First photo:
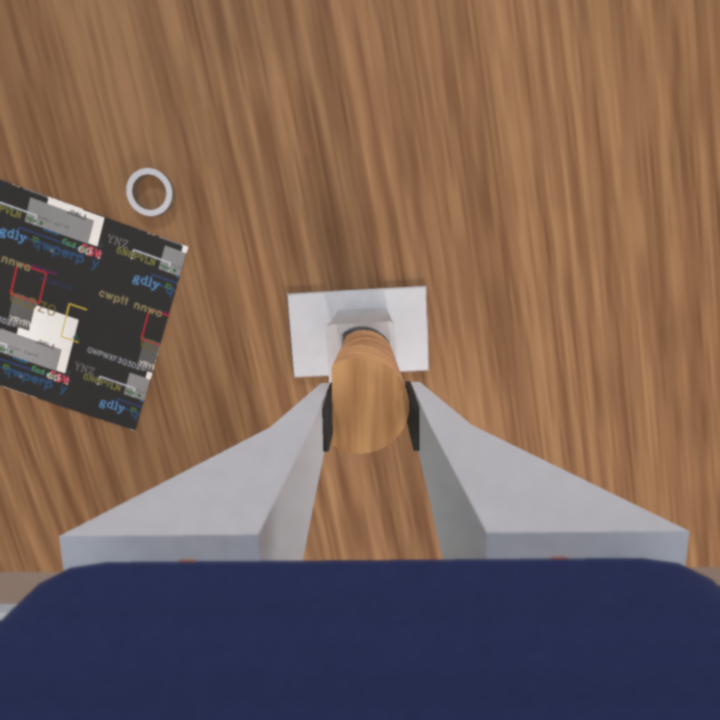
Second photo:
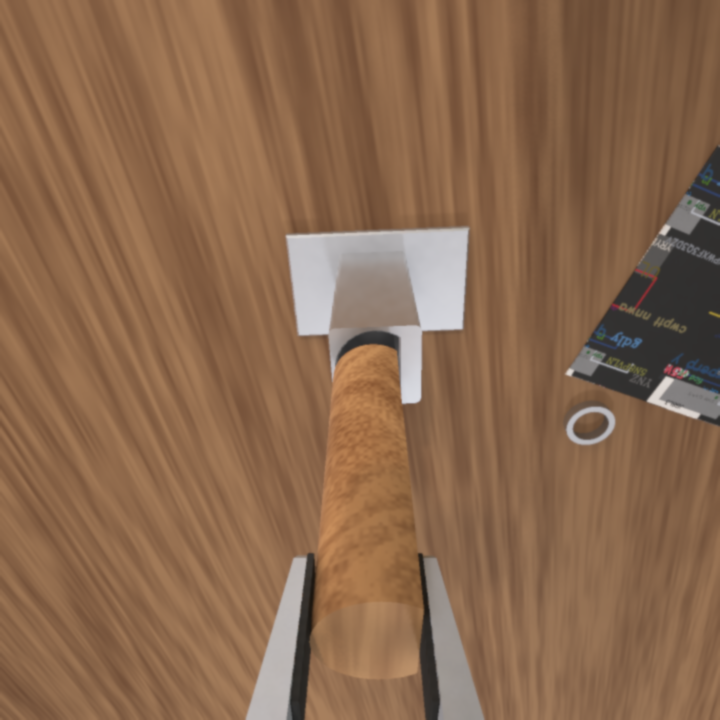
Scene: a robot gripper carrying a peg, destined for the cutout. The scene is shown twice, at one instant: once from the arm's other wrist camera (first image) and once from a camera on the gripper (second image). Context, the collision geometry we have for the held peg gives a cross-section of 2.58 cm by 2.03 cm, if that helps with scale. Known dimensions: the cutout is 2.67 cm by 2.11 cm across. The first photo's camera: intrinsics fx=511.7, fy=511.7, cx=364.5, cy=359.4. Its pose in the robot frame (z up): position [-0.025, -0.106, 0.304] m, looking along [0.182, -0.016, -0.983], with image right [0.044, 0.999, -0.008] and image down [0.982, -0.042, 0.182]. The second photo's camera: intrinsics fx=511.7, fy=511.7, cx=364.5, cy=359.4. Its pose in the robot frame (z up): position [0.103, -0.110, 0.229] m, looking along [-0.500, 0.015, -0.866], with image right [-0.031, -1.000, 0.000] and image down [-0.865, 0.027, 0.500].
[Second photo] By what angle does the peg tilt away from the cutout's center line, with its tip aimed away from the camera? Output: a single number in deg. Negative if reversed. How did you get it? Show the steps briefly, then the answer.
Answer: If it were straight, the peg would be seen about 32° from end-on
It's seen about 34° from end-on
Its back end leans 34 - 32 = 2° away from the camera, so its tip points toward the camera
=> -2
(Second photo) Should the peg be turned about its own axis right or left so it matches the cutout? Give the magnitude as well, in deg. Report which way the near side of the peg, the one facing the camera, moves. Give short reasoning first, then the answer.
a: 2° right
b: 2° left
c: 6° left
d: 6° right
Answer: Across its tip, its midline runs from (341, 378) to (404, 378)
Matched to the cutout, that would run from (341, 379) to (404, 377)
So it's rolled about 2° right
=> b
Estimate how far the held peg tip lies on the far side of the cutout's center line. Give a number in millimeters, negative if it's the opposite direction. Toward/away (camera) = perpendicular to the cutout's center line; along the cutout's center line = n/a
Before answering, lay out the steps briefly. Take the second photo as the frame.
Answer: Tip at (372, 378), cutout at (376, 367)
Gap along the axis ≈ 7.2 mm
Pushed straight in, it lands at (372, 367)
Its miss has a component of 0.2 px toward the camera
Scale that way ≈ 2.55 px/mm
Offset = 0.2 / 2.55 = 0.1 mm
=> -0.1
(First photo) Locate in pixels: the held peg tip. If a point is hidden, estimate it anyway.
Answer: (364, 360)
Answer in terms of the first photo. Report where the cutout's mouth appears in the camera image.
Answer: (361, 357)
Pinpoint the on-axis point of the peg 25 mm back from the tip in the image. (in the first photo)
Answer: (363, 369)
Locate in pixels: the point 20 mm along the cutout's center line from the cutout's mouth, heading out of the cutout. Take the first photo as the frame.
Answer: (360, 365)
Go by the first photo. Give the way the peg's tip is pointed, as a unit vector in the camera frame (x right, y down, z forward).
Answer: [0.01, -0.14, 0.99]
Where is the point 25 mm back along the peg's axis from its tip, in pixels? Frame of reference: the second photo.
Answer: (374, 428)
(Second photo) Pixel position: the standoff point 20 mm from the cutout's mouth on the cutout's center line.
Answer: (377, 401)
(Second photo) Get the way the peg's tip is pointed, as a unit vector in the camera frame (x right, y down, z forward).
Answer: [0.00, -0.54, 0.84]
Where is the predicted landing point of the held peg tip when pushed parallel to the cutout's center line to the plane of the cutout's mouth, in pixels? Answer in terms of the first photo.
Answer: (364, 357)
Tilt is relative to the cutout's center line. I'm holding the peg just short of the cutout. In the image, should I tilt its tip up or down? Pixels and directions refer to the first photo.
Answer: Up
